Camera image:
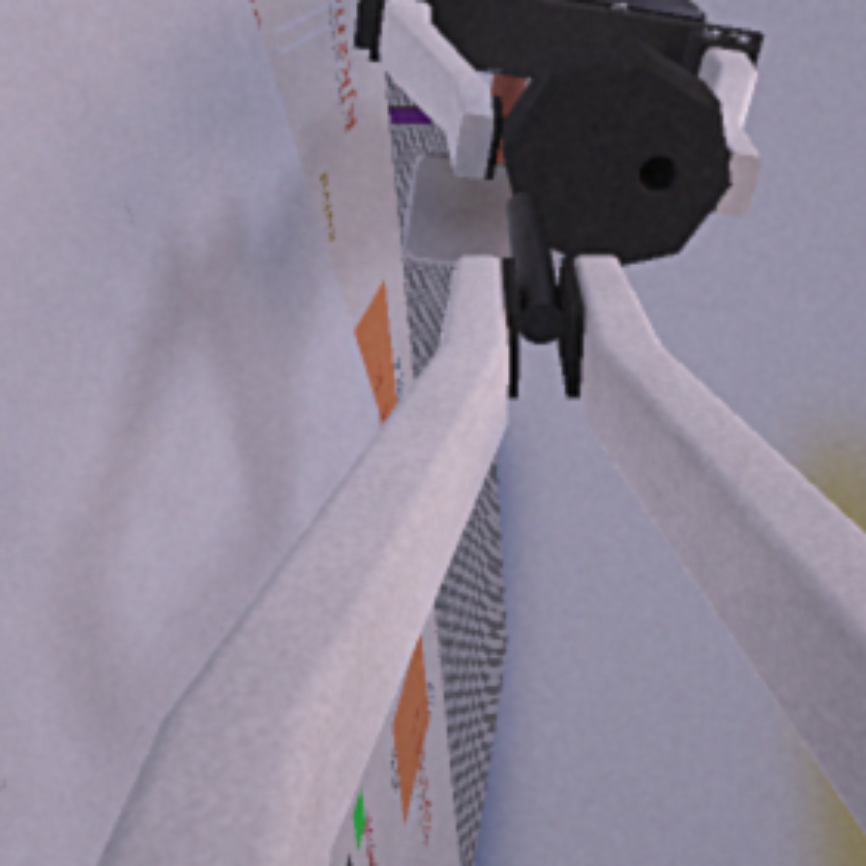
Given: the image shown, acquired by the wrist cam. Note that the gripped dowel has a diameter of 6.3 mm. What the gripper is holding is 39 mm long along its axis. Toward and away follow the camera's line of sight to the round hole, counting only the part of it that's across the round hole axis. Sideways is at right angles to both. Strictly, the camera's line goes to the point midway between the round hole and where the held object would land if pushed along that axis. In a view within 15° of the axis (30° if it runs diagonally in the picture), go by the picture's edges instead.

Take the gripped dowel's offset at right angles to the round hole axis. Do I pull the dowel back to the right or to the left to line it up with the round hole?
right
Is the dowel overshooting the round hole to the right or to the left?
left
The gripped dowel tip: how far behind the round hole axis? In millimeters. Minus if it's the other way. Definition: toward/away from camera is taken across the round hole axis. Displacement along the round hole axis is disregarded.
-10.9
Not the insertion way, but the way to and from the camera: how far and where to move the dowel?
10.9 mm farther from the camera
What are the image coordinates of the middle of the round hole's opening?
[657, 175]
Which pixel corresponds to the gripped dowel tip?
[524, 209]
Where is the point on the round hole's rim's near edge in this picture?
[652, 158]
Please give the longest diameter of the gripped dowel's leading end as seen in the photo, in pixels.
37
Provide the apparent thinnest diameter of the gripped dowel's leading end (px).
34
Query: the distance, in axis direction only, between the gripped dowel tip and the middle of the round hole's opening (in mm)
20.7
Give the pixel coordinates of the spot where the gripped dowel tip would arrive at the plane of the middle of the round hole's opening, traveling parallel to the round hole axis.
[517, 166]
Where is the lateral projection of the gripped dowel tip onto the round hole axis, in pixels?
[680, 218]
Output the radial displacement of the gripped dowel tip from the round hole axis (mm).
26.6
